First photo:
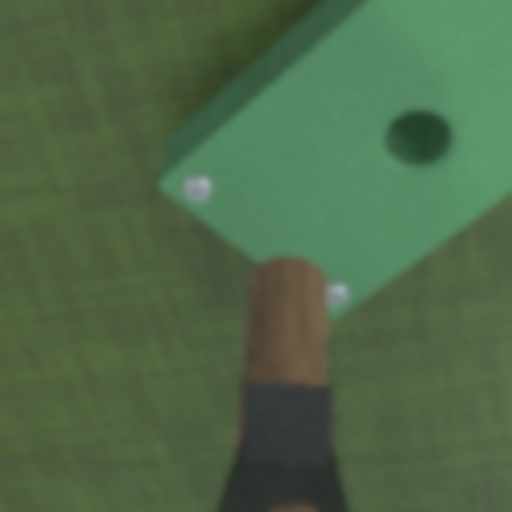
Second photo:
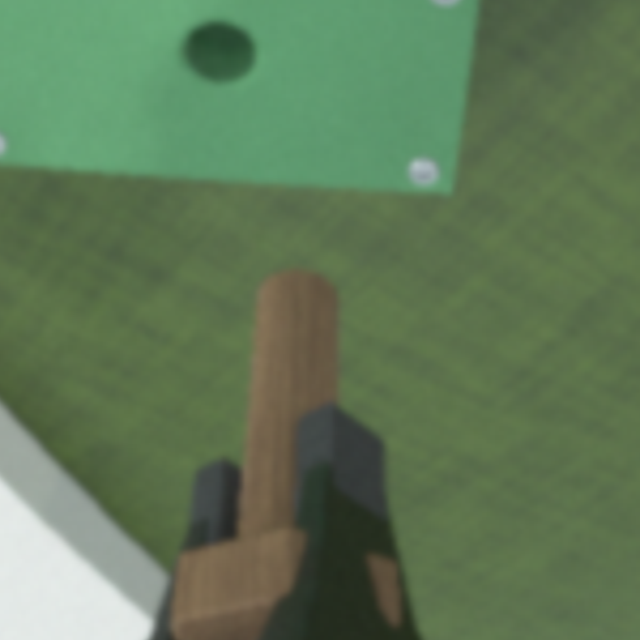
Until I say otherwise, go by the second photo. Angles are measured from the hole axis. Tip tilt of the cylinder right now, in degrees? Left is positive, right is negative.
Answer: +2°
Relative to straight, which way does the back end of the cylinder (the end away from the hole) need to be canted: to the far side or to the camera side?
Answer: Far side
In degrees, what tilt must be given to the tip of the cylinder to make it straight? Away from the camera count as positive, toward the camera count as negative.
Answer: -2°
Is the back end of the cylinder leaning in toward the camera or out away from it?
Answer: toward
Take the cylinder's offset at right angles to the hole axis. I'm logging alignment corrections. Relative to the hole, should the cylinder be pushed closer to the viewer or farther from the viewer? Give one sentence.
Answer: It should be pushed closer to the viewer.
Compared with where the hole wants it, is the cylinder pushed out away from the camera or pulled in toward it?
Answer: Pushed out
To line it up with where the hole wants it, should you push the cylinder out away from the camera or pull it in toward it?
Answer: Pull in
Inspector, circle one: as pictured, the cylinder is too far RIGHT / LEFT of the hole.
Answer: Right
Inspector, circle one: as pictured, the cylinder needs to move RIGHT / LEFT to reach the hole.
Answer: Left
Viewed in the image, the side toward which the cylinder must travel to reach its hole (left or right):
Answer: Left
